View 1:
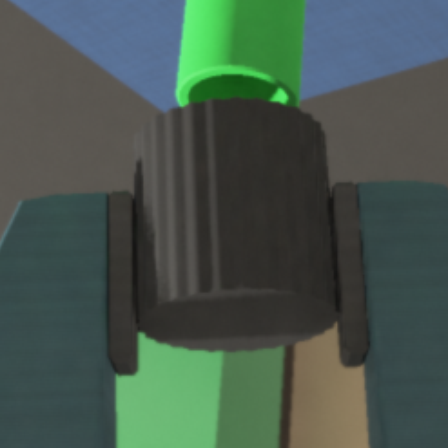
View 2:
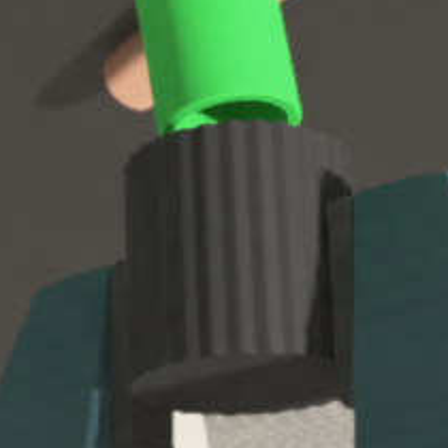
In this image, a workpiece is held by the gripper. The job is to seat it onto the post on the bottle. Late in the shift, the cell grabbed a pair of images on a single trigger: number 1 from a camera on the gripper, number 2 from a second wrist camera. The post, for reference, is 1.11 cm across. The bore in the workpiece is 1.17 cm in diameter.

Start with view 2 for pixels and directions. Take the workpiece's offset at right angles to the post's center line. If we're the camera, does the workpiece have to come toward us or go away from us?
away from us
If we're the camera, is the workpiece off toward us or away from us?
toward us
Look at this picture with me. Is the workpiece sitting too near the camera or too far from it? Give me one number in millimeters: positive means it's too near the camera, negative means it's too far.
+1 mm
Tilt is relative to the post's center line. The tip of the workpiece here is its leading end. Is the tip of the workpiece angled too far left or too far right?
Too far right
